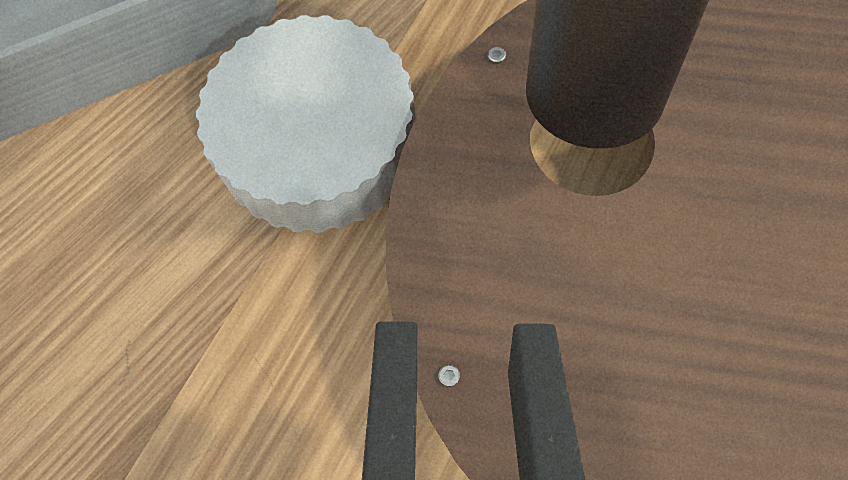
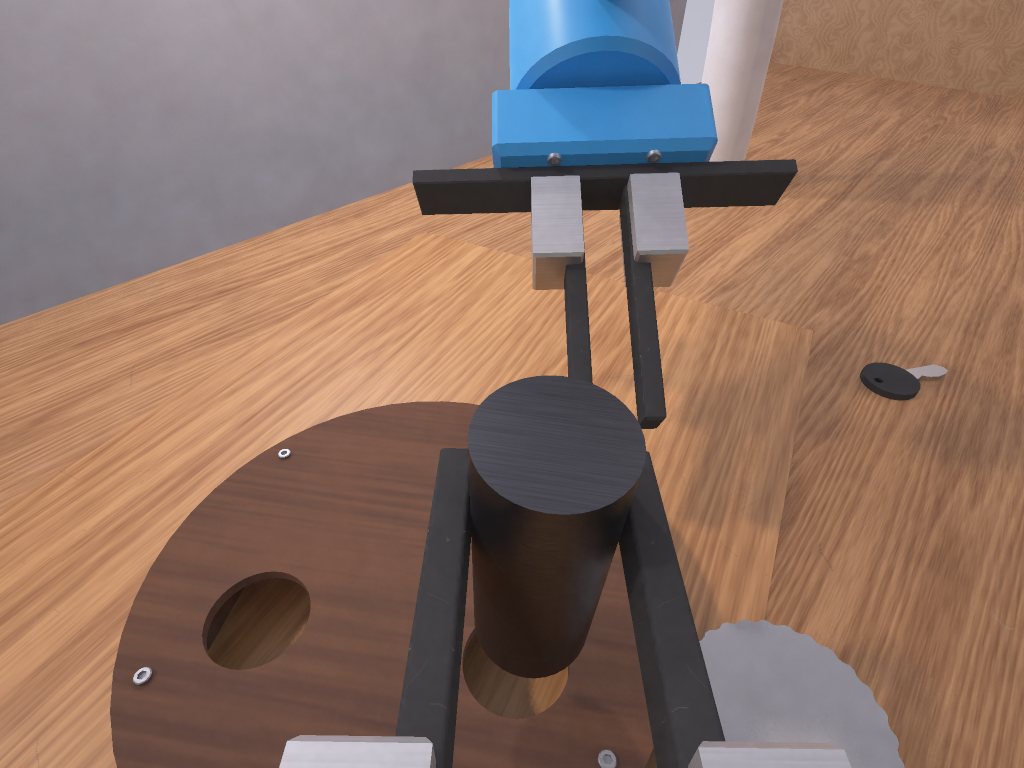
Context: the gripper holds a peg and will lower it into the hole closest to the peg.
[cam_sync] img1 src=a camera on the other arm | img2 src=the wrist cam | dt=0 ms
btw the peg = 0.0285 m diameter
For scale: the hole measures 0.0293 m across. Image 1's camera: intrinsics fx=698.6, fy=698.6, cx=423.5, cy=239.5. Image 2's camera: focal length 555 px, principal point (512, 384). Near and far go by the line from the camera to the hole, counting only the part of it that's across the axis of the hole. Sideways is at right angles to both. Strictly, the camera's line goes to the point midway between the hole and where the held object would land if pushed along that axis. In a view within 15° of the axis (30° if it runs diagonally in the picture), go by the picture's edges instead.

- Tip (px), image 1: (595, 90)
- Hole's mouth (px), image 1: (592, 139)
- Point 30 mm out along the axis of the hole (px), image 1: (619, 64)
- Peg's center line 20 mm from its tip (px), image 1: (612, 21)
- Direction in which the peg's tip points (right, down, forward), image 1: [0.06, 0.44, 0.90]
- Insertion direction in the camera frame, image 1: [0.04, 0.35, 0.93]
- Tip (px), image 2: (531, 616)
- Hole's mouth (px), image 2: (515, 659)
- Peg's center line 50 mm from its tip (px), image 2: (547, 505)
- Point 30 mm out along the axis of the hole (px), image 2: (518, 603)
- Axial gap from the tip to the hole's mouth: 22.2 mm
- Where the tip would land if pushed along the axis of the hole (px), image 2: (528, 656)
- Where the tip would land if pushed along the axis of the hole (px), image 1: (577, 142)
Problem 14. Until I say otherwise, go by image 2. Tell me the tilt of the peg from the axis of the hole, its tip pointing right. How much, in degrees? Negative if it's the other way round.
-1
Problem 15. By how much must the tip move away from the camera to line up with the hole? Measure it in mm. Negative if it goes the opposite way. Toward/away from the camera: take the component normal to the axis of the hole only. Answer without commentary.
-1.1
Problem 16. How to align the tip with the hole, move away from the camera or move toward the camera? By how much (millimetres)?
Toward, 1.1 mm
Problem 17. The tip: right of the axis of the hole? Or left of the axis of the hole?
Right
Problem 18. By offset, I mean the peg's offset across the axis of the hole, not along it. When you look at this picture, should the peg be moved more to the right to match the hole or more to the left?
left
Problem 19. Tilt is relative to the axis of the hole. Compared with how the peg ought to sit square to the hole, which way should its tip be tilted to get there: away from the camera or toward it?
Toward it
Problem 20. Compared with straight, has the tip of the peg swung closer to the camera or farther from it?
farther
